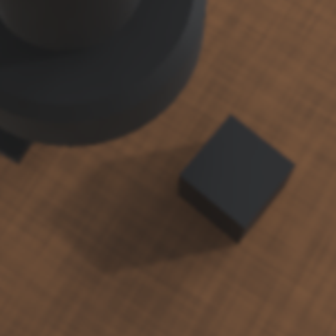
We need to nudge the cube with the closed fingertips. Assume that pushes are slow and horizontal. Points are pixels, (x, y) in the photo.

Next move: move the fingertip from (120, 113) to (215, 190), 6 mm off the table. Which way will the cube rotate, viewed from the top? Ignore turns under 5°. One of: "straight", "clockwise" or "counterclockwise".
counterclockwise
